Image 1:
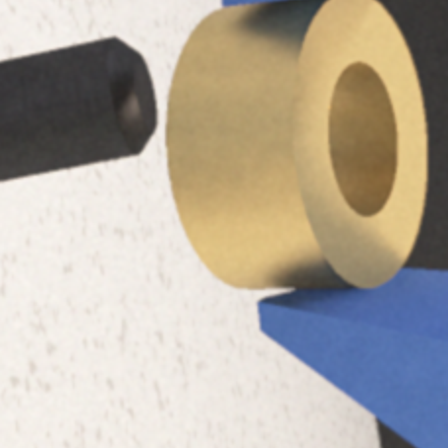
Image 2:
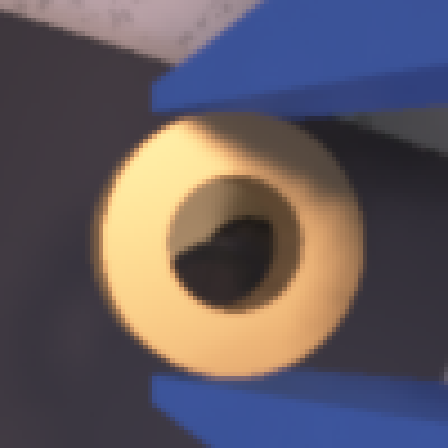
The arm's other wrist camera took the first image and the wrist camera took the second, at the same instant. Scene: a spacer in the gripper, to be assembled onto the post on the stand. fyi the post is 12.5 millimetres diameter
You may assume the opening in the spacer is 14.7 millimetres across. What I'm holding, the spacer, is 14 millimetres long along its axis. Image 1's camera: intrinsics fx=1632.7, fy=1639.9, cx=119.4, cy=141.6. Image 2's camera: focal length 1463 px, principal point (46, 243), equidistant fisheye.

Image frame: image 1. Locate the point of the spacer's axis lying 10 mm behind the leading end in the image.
(331, 141)
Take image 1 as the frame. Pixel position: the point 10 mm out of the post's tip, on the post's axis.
(240, 72)
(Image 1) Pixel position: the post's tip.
(145, 91)
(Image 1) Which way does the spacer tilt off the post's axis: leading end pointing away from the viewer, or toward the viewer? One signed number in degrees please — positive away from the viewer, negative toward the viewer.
+20
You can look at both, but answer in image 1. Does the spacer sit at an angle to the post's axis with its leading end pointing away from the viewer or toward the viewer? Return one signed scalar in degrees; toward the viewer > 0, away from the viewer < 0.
-20
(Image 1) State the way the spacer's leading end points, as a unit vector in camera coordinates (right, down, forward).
[-0.82, 0.06, 0.57]
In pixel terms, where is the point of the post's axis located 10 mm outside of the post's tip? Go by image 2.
(188, 307)
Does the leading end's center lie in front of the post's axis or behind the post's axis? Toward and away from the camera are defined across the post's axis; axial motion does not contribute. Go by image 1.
In front
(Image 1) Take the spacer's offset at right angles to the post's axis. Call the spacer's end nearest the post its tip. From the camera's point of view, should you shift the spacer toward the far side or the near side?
The far side
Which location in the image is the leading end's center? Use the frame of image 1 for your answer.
(241, 147)
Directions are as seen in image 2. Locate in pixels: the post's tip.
(204, 296)
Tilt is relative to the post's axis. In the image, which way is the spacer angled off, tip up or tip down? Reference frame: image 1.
Tip up
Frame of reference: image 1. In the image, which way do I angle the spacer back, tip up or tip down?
Tip down
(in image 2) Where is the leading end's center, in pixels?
(213, 243)
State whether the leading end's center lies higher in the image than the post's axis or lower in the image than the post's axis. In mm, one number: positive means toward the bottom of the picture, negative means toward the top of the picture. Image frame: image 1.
+7.4
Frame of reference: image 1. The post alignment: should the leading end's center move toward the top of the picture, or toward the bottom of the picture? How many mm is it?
Up, 7.4 mm
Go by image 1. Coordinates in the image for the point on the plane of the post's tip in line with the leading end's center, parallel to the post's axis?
(154, 164)
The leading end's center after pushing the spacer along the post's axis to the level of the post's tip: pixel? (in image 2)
(226, 237)
